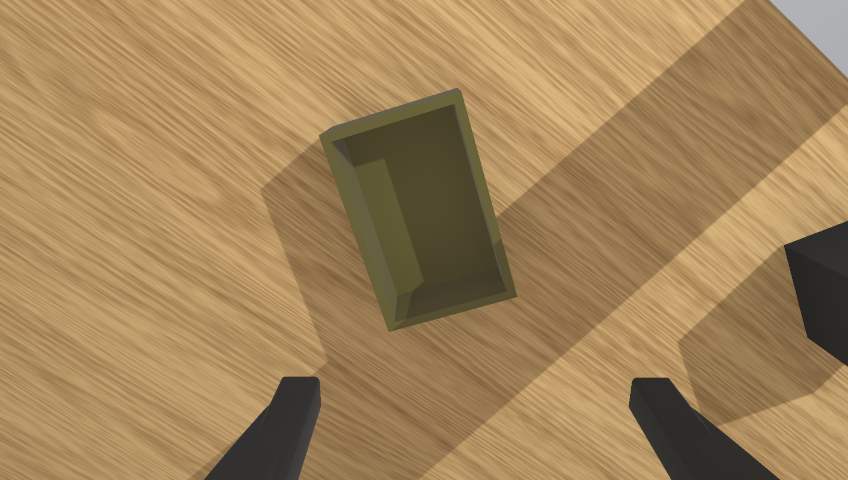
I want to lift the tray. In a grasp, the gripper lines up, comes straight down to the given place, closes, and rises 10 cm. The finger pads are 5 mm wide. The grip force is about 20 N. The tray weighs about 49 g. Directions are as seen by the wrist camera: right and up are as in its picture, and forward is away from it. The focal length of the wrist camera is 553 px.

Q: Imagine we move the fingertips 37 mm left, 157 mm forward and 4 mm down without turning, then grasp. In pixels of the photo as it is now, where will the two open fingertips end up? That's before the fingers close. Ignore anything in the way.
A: (304, 312) and (435, 312)

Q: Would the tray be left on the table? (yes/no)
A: yes

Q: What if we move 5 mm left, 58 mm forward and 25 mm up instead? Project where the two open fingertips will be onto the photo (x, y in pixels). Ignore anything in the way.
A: (340, 260) and (546, 261)

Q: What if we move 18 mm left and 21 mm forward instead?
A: (264, 368) and (524, 368)

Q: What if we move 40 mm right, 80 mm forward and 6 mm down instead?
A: (475, 347) and (657, 348)

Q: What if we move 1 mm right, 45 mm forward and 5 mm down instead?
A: (352, 366) and (573, 366)

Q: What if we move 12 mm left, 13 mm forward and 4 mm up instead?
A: (279, 358) and (556, 359)

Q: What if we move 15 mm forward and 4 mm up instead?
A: (332, 355) and (605, 356)
